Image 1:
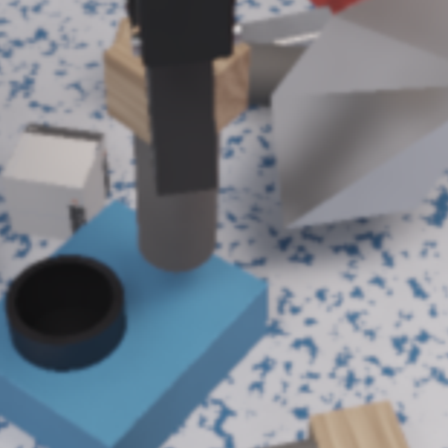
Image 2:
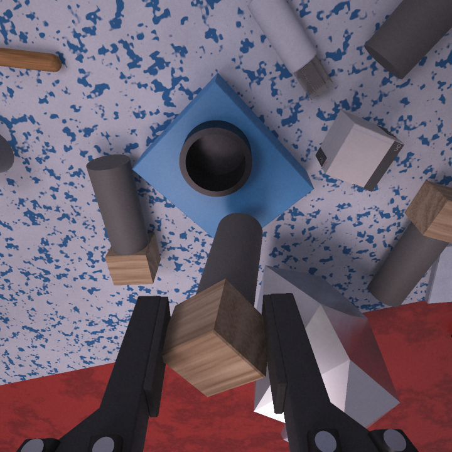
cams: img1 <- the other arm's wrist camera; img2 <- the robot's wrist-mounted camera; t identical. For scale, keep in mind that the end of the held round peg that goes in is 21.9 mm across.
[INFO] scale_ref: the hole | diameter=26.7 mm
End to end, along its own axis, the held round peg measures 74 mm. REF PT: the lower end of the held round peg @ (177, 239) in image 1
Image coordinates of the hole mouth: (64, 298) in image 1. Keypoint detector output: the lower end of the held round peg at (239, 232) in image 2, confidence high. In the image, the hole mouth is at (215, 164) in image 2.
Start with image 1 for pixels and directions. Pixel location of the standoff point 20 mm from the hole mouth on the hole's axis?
(56, 247)
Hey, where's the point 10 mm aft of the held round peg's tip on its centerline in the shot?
(177, 217)
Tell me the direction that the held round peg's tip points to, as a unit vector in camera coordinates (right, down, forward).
[-0.02, 0.61, 0.79]
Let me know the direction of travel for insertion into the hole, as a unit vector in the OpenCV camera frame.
[0.02, 0.70, 0.71]
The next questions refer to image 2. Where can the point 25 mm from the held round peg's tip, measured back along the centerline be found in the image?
(232, 265)
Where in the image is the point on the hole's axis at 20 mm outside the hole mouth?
(212, 183)
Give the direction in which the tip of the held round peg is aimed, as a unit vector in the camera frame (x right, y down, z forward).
[0.16, -0.55, 0.82]
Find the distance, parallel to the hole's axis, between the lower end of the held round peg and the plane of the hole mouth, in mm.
5 mm
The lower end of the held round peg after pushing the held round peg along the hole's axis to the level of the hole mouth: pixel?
(239, 226)
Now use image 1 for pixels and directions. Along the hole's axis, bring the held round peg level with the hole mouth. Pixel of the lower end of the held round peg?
(177, 253)
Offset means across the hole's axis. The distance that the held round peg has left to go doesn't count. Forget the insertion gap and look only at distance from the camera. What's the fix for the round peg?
Move it toward the camera.
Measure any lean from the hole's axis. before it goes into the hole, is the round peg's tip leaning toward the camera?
no
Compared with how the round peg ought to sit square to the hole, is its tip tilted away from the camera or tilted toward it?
Away from the camera
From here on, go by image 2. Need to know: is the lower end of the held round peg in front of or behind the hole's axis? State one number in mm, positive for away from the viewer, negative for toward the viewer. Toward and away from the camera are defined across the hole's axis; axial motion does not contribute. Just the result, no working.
32
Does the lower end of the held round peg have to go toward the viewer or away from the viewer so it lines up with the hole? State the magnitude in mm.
32 mm toward
